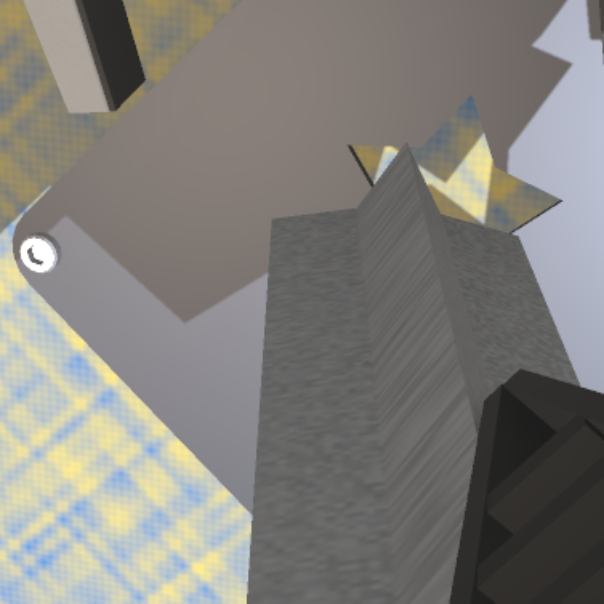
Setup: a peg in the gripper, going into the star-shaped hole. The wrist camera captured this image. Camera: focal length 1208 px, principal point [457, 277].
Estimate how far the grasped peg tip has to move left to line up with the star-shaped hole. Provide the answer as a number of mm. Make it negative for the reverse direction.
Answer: -2.3
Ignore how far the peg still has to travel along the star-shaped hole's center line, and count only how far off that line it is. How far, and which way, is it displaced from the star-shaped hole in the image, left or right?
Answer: 2.3 mm left
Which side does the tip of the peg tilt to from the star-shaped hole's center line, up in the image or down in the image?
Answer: Up
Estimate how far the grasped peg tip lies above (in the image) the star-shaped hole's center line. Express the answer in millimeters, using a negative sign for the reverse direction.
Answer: 0.4
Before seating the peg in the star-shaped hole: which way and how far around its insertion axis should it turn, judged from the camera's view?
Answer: clockwise 5.2°
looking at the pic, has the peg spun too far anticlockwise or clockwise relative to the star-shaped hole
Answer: anticlockwise
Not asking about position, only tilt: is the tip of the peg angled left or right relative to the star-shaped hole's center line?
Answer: Left
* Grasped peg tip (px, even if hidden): [392, 260]
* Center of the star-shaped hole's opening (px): [446, 206]
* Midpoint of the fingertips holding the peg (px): [419, 560]
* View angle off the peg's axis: 24.1°
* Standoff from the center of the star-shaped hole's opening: 23.2 mm
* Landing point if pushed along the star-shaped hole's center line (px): [429, 203]
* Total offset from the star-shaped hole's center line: 2.3 mm
